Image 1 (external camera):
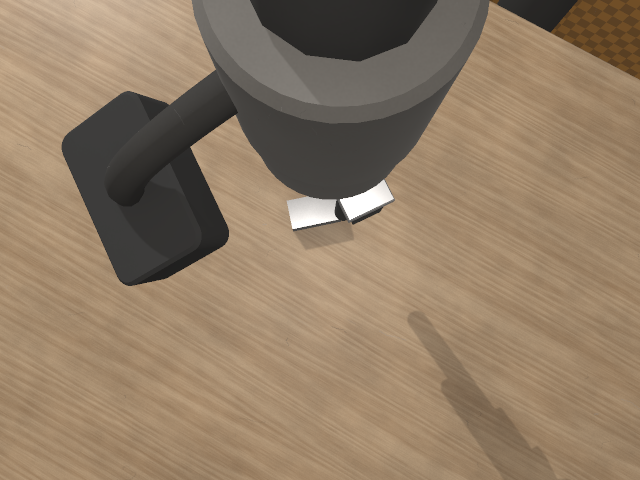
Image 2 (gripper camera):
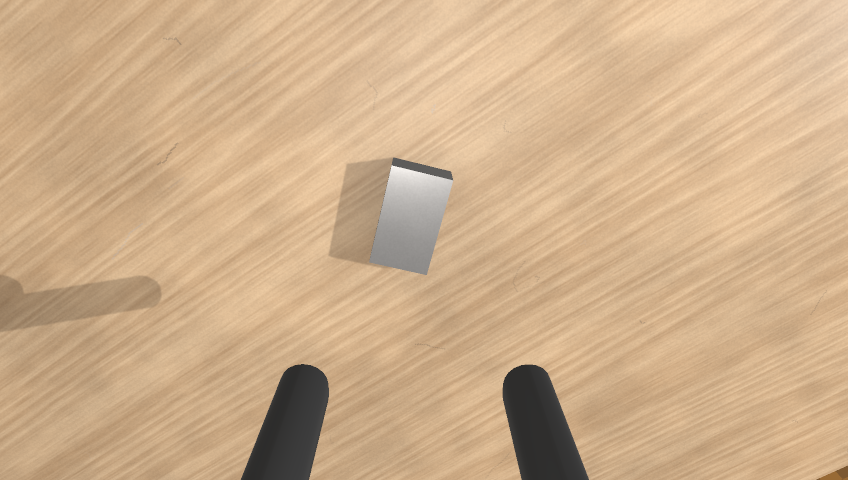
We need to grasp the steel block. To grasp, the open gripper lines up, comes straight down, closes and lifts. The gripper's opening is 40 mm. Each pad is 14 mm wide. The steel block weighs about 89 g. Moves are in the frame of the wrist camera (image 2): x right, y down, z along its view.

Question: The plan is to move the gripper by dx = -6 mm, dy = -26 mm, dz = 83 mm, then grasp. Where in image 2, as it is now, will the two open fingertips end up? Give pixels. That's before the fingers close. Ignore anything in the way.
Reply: [352, 258] and [454, 258]

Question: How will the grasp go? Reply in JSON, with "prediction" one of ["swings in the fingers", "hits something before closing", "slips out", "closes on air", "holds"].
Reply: {"prediction": "holds"}

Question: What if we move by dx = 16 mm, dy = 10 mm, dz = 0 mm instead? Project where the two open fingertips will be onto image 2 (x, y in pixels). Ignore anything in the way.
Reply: [398, 428] and [570, 428]

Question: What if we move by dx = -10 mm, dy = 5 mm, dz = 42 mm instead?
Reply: [323, 364] and [451, 364]

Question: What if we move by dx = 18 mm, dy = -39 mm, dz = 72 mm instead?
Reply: [413, 224] and [520, 224]

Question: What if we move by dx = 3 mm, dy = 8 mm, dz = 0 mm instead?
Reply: [342, 418] and [514, 418]

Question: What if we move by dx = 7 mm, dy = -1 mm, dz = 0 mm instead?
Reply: [358, 379] and [530, 379]

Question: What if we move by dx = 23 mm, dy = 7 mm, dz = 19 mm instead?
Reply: [427, 389] and [575, 389]

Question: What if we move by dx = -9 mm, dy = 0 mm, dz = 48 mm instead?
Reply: [328, 343] and [451, 343]
